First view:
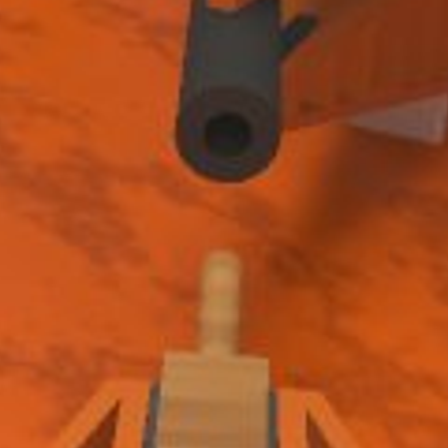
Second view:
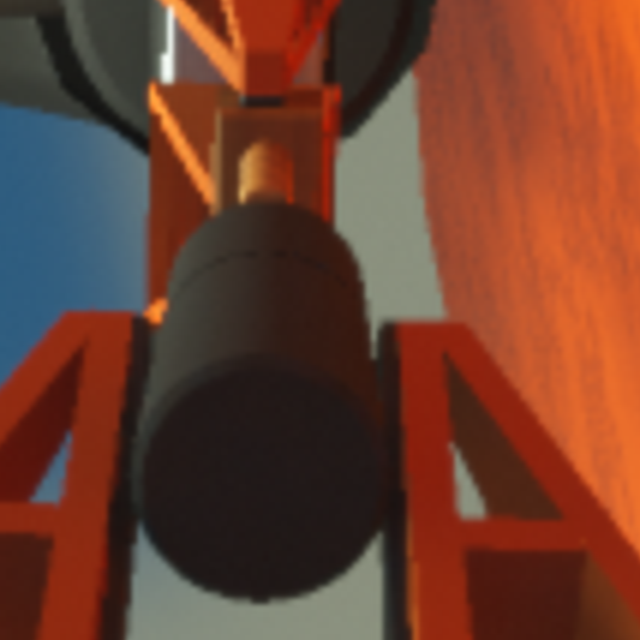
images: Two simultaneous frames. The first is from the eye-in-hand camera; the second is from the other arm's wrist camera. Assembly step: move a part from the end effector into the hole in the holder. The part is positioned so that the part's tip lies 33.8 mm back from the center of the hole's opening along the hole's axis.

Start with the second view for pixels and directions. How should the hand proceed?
It's lined up and straight, so guide it straight in.
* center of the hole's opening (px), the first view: (227, 135)
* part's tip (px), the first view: (222, 268)
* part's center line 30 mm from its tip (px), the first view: (211, 428)
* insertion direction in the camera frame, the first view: [0.07, -0.63, 0.77]
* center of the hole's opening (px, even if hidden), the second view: (266, 297)
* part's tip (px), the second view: (265, 214)
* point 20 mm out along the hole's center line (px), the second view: (268, 241)
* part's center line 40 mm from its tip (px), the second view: (268, 139)
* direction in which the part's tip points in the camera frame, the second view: [-0.03, 0.29, -0.96]
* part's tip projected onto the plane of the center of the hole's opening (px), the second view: (262, 302)
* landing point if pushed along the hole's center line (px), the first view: (230, 133)
